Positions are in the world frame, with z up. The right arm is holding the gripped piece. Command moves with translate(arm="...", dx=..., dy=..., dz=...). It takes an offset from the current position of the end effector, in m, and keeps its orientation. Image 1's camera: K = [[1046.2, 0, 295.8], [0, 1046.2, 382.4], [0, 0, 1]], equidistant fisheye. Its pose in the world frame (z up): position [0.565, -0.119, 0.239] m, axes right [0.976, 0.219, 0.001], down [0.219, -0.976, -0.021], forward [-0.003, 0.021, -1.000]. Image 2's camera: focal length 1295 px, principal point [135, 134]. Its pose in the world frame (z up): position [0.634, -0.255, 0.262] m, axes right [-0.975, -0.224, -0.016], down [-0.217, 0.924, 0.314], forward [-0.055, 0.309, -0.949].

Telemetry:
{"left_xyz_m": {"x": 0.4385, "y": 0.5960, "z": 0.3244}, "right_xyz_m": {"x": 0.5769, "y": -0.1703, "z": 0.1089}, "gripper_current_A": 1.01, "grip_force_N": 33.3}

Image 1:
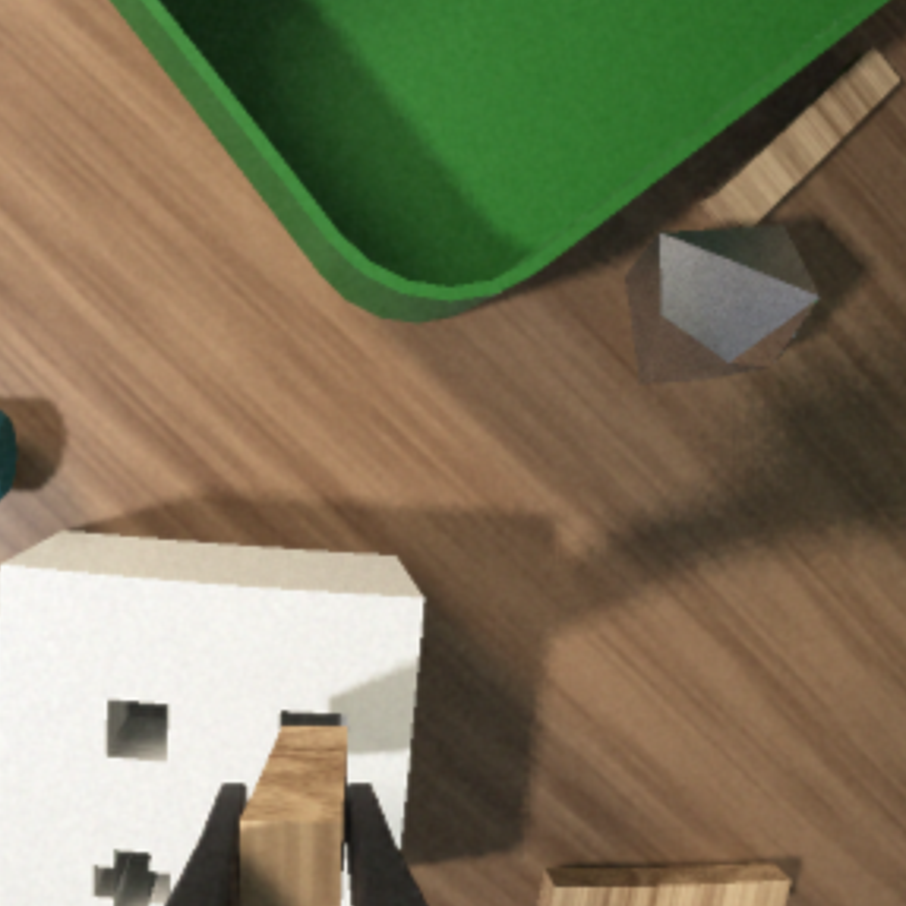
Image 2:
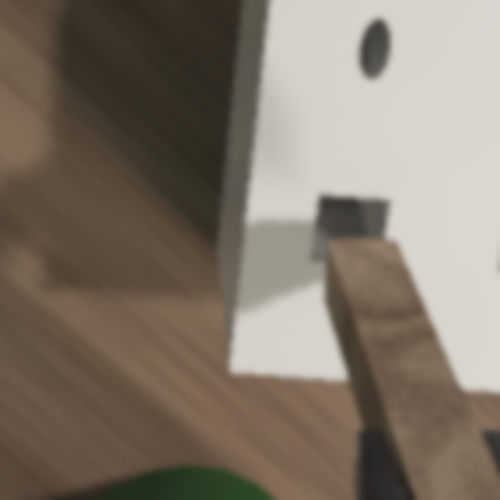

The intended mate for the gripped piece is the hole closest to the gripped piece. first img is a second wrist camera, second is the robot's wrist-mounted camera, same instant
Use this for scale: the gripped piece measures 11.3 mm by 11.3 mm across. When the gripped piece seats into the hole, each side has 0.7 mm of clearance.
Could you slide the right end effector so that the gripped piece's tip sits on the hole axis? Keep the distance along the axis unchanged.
translate(arm="right", dx=0.0002, dy=-0.0018, dz=0.0000)

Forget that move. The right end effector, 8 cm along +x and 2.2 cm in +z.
translate(arm="right", dx=0.0800, dy=0.0000, dz=0.0220)
